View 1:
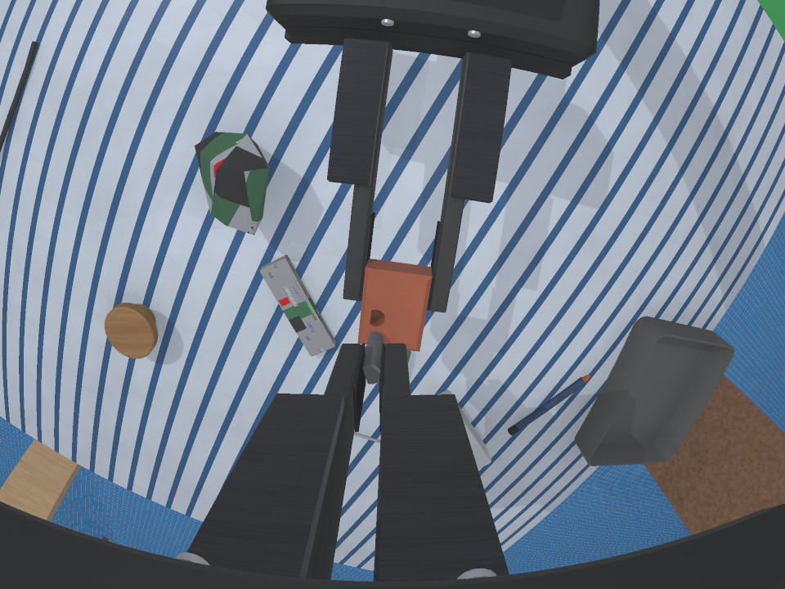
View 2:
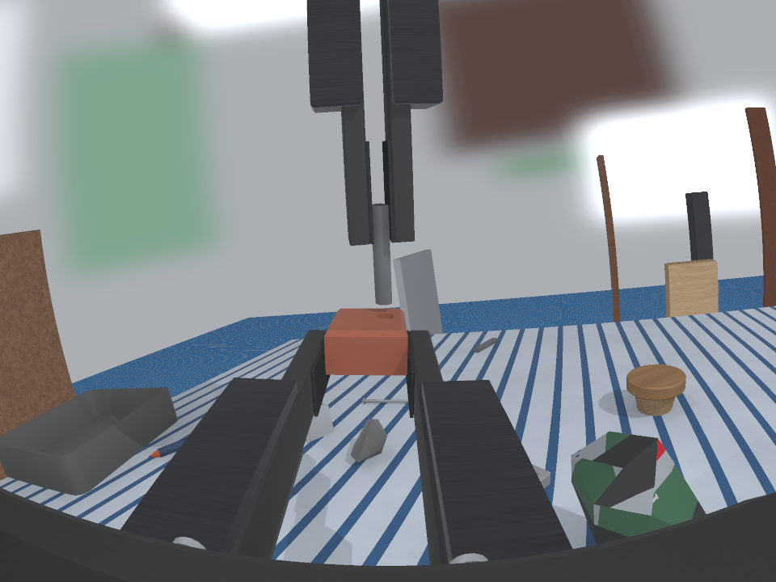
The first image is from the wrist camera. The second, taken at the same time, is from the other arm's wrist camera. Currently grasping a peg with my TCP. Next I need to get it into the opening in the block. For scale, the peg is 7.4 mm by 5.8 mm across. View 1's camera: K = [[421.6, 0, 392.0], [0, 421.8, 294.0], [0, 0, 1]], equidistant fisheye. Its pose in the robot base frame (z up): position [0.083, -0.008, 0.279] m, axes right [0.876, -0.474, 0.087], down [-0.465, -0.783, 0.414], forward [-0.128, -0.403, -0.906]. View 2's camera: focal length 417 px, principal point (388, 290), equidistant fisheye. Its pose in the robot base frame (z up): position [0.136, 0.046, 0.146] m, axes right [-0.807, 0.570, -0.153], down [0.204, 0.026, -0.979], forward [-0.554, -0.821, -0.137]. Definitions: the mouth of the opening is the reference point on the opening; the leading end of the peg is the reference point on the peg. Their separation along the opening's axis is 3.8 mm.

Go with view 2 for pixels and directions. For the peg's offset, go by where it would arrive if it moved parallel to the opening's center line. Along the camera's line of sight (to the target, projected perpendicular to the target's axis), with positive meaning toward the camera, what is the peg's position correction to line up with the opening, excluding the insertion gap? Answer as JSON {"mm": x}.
{"mm": 9}
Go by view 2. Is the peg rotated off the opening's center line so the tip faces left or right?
Right
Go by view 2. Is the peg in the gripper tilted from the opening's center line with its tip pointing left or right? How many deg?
Right, 2.3°
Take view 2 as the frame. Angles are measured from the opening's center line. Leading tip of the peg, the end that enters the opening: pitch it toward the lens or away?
Toward the lens
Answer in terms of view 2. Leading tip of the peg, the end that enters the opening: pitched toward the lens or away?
Away
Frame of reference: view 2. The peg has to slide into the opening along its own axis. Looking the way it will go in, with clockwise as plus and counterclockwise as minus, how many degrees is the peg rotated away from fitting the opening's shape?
-22.5°
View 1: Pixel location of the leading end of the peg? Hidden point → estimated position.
(375, 339)
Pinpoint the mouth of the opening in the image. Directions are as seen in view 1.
(375, 318)
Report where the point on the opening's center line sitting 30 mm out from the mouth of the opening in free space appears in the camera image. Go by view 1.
(368, 350)
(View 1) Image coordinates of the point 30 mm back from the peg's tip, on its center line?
(372, 364)
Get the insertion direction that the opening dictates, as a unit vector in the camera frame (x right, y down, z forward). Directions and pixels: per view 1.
[0.06, -0.35, 0.93]
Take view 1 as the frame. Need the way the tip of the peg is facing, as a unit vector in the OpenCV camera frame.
[0.00, -0.21, 0.98]
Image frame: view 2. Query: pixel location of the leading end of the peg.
(384, 301)
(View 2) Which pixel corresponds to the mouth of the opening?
(387, 316)
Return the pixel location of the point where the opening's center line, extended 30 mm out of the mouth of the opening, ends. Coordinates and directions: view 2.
(387, 239)
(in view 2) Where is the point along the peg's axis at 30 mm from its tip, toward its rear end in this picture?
(381, 229)
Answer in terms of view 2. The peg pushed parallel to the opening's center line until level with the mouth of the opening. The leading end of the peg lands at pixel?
(384, 310)
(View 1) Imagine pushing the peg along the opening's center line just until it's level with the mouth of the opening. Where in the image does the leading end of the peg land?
(376, 335)
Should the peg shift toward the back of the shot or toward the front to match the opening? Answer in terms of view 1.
Toward the front
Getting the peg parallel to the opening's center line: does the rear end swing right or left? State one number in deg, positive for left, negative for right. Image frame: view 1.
1.4
